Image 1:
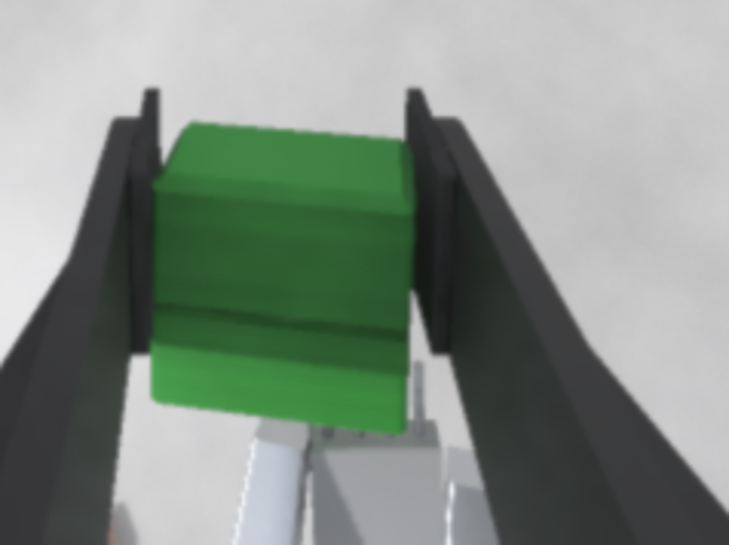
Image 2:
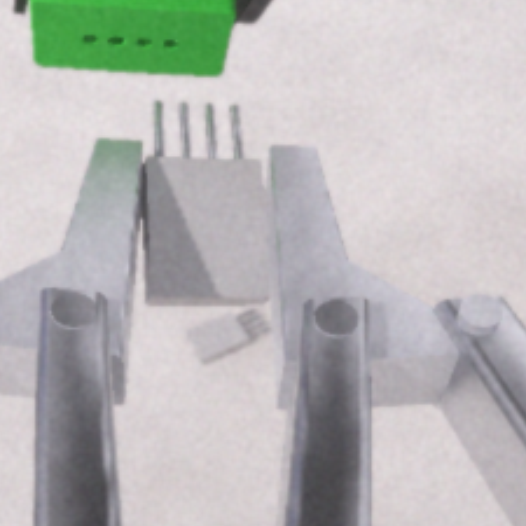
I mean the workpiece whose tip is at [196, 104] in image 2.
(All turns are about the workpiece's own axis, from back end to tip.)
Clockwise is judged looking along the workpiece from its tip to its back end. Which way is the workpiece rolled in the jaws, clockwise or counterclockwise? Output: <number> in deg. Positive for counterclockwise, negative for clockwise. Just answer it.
11
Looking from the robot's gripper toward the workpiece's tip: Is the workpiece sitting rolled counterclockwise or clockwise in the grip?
clockwise
